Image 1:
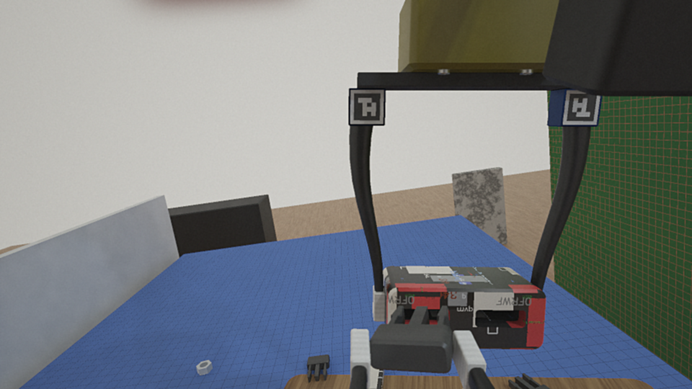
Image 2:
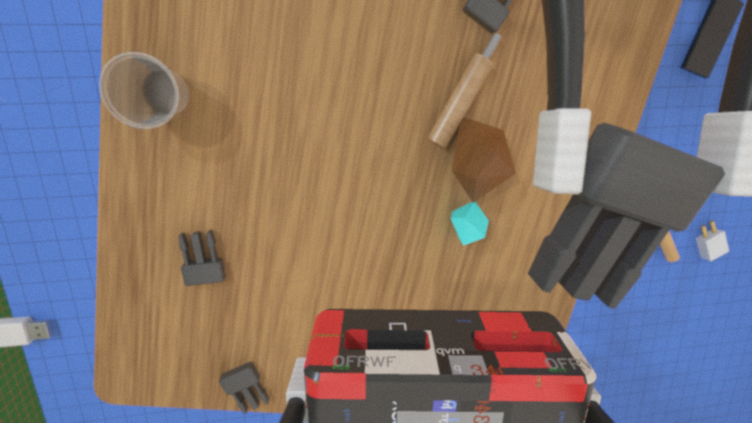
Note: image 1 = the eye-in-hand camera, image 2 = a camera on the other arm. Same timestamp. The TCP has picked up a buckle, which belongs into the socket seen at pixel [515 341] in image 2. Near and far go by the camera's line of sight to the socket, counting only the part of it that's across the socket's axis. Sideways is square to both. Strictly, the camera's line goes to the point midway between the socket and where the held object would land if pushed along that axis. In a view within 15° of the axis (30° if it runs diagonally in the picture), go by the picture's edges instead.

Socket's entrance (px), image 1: (424, 317)
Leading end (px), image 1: (423, 314)
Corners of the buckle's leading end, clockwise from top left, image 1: (398, 305), (447, 305), (449, 323), (400, 322)
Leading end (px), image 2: (570, 290)
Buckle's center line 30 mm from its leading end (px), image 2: (646, 171)
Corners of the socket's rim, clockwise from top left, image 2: (469, 330), (551, 331), (564, 352), (476, 351)
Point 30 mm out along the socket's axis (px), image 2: (531, 243)
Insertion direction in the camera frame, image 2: [-0.01, 0.94, 0.35]
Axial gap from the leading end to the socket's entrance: 23.8 mm
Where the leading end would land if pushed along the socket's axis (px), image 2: (553, 373)
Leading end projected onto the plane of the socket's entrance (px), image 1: (413, 292)
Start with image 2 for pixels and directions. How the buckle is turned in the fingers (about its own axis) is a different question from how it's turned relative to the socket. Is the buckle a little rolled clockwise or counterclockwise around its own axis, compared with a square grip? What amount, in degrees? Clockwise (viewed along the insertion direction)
Counterclockwise, 8°
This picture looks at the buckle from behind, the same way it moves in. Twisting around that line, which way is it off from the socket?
Counterclockwise.
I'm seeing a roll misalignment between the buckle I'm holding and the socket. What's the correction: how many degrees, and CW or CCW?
8° CW
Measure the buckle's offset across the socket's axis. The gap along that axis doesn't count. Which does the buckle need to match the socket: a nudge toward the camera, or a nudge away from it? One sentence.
It needs a nudge away from the camera.
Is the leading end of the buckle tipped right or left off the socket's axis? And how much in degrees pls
Left, 17°
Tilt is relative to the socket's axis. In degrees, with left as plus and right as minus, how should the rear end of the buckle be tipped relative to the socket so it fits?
+17°
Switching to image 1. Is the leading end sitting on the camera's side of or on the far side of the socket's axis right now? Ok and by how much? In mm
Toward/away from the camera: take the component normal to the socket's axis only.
Camera's side, 13.4 mm
